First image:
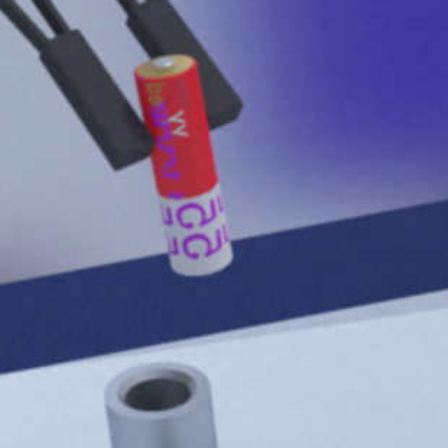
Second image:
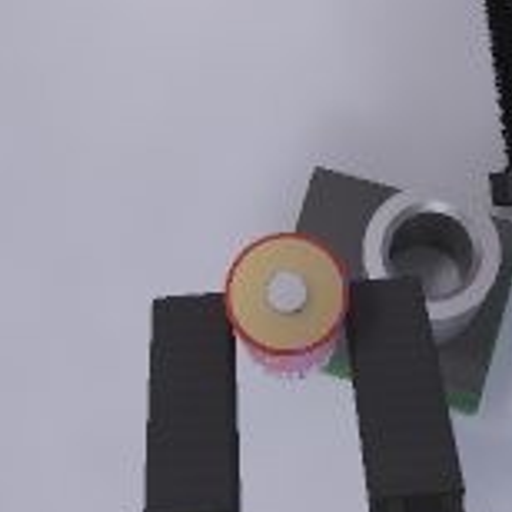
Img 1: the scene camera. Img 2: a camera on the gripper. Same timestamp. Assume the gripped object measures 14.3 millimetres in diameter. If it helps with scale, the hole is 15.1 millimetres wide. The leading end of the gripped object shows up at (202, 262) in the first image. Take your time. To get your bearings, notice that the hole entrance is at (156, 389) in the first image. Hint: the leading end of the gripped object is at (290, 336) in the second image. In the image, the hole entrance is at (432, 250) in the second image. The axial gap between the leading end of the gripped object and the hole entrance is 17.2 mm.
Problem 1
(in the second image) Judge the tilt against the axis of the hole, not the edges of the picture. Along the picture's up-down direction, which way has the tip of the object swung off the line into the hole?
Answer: Upward

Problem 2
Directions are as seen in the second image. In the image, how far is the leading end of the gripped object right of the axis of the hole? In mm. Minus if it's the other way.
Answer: -24.0

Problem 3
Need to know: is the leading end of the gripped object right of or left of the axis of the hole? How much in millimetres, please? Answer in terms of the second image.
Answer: left, 24.0 mm

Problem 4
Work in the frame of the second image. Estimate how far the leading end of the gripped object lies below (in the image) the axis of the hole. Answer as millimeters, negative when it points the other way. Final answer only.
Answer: 17.3

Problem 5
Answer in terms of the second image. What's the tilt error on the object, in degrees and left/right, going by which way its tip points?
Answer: 2.8° left

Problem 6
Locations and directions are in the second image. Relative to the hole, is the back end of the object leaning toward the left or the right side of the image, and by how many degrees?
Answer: Toward the right side, 2.8 degrees

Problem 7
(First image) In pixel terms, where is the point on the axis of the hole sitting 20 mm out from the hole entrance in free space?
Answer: (146, 313)

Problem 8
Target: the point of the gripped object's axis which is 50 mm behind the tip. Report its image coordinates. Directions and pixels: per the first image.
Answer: (164, 66)

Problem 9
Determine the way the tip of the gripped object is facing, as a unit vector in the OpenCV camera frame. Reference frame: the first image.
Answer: [0.23, 0.91, 0.34]

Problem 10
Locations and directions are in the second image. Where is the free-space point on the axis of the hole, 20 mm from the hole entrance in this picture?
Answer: (440, 223)

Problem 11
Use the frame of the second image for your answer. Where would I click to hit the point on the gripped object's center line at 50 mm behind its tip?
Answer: (286, 293)

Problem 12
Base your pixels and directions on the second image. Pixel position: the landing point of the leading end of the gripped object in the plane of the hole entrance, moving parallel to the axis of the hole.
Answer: (296, 350)

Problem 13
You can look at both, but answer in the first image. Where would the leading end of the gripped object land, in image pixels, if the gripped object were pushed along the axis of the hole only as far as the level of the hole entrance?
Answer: (209, 325)
